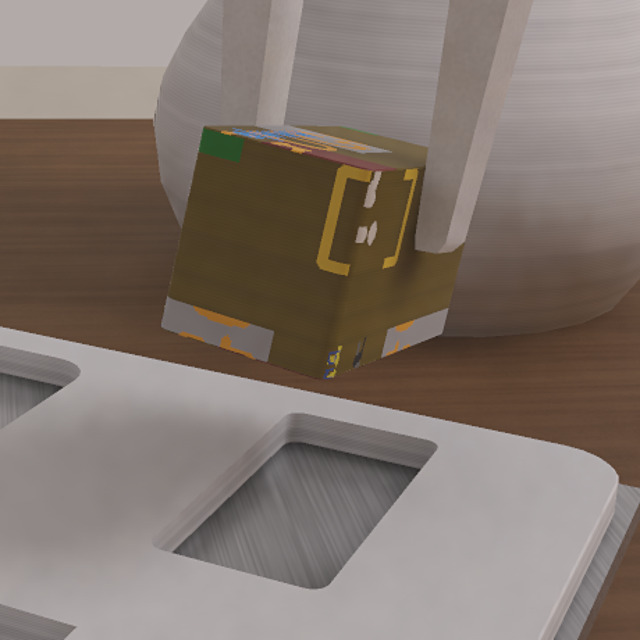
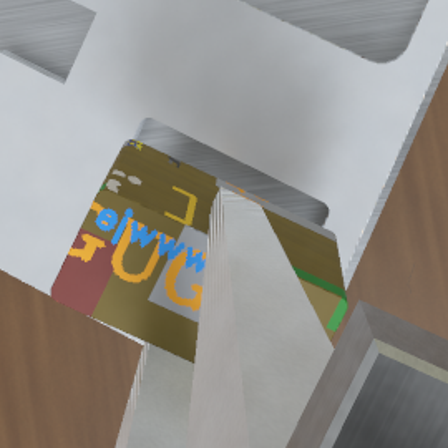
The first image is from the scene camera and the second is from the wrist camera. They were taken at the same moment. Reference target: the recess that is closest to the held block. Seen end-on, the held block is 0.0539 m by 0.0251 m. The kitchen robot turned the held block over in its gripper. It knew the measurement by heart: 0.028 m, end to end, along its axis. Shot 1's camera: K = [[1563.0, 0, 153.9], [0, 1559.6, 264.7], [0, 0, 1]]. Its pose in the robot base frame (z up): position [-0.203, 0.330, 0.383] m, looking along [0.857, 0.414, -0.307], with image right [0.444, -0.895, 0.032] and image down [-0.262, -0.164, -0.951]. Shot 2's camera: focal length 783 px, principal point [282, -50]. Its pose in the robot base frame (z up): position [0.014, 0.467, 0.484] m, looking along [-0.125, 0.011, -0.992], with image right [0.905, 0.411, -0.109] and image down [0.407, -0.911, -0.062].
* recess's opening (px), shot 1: [304, 490]
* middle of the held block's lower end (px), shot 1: [311, 330]
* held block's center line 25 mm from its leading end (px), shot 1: [349, 166]
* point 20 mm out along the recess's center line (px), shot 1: [313, 367]
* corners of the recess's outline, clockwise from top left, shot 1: [144, 545], [291, 410], [442, 443], [322, 593]
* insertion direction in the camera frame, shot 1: [-0.03, 0.95, 0.31]
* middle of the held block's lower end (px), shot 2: [210, 232]
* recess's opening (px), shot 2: [215, 205]
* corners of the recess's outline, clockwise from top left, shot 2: [143, 114], [332, 206], [290, 300], [102, 204]
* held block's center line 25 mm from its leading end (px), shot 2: [201, 290]
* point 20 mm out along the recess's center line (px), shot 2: [199, 227]
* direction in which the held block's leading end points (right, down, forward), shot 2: [-0.01, -0.11, 0.99]
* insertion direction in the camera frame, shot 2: [0.11, 0.06, 0.99]
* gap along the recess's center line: 24.4 mm
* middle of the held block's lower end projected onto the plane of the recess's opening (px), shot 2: [229, 205]
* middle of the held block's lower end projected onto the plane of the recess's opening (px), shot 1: [301, 480]

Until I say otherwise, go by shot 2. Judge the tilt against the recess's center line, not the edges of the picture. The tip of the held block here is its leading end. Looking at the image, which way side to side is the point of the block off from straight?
Left

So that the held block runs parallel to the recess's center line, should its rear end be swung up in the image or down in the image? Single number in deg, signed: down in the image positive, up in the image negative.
-10

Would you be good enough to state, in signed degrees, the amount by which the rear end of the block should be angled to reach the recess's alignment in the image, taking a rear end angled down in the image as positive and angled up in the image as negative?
-10°

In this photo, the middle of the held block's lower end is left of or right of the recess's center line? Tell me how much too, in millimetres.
right, 3.5 mm

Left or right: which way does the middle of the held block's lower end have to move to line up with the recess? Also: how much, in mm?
left, 3.5 mm

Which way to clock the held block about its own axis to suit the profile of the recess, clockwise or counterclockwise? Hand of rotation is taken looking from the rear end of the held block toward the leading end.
counterclockwise

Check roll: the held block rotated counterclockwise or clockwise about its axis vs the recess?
clockwise

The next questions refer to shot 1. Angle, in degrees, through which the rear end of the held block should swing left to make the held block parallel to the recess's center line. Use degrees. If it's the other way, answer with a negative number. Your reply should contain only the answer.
+9

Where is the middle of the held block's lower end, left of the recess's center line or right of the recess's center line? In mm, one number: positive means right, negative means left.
-0.6
